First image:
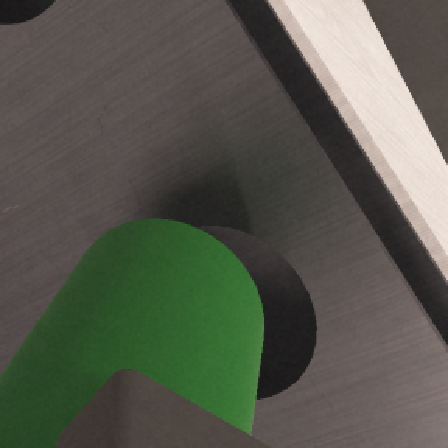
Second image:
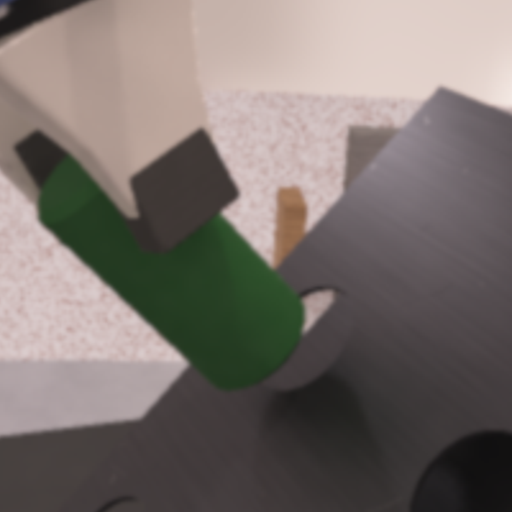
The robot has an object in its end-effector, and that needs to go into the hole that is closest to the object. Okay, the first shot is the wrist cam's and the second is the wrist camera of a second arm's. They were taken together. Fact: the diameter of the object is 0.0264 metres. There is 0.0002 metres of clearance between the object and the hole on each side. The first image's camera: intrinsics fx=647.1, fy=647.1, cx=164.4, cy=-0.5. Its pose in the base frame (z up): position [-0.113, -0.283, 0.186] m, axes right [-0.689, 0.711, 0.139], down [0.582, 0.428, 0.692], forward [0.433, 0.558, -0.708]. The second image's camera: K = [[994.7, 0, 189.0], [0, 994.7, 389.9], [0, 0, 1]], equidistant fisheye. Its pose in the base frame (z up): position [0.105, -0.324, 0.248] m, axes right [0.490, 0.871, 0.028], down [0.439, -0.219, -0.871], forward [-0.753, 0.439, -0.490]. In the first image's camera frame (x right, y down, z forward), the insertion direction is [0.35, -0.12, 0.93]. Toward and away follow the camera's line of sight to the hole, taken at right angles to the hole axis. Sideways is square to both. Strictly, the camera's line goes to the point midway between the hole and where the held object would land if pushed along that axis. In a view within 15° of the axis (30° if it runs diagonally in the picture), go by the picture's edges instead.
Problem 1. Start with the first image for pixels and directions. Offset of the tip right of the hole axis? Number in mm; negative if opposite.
-7.3
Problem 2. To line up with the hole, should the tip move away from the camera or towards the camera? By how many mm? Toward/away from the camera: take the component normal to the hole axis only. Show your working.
The first image: tip at (167, 304), hole at (223, 313)
The second image: tip at (261, 346), hole at (302, 337)
Let g be the gap along the axis, d the offset away from the first image's camera, and s the offset to the right in the first image
s ≈ -7.3 mm
In the first image it looks 2.6 mm out along the axis: 0.59 g + 0.81 d + 0.05 s = 2.6
In the second image it looks 5.3 mm out along the axis: 0.78 g - 0.54 d + 0.32 s = 5.3
Solving: g = 8.2 mm, d = -2.3 mm
Answer: Away, 2.3 mm
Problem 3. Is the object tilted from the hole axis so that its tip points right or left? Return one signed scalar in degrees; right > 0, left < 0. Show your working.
Tip at (167, 304)
10 mm back along its center line: (149, 352)
If it were straight, that would be at (139, 350)
The difference has a component of 9.5 px right
At about 8.51 px/mm, that's 9.5 / 8.51 = 1.1 mm
Its back end leans asin(1.1 / 10) = 6° that way, so its tip points left
Answer: -6
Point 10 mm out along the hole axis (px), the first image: (203, 357)
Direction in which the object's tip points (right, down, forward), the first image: [0.23, -0.13, 0.97]
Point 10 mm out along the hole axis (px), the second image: (275, 312)
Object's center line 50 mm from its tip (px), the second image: (103, 188)
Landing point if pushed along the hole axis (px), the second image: (283, 365)
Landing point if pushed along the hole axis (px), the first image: (186, 273)
